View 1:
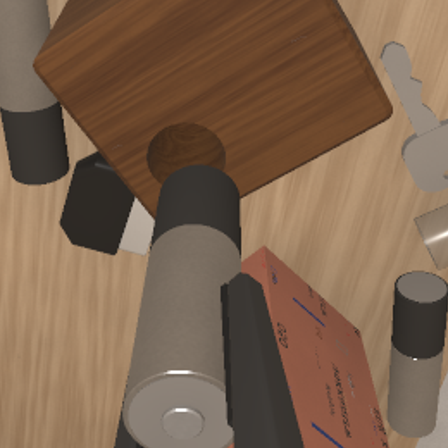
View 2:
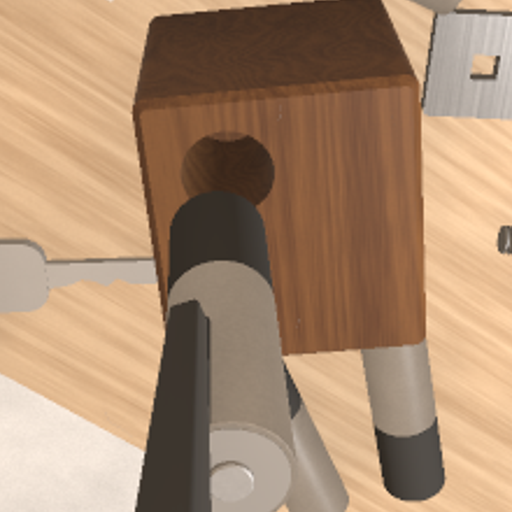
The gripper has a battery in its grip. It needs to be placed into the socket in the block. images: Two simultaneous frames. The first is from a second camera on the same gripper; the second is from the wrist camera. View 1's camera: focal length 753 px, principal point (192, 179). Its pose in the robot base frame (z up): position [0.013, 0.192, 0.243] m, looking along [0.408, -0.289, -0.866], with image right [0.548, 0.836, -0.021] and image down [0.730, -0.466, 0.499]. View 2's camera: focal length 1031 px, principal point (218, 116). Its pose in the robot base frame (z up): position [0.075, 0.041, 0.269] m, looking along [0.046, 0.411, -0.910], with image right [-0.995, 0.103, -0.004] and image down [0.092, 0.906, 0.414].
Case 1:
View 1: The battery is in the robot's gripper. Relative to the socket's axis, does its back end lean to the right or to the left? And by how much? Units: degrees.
1° left
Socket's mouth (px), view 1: (186, 158)
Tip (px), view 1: (199, 199)
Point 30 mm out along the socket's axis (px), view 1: (182, 225)
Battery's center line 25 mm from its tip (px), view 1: (194, 264)
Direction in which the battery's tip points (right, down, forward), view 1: [0.05, -0.48, 0.88]
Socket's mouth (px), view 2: (227, 173)
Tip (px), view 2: (217, 232)
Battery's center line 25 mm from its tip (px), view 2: (221, 307)
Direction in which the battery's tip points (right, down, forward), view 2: [-0.03, -0.40, 0.91]
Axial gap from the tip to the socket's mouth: 18.6 mm
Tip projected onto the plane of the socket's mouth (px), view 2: (217, 186)
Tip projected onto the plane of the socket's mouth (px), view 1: (200, 160)
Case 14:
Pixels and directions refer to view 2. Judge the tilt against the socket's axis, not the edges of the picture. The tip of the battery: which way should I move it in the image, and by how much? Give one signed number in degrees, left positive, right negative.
-2°
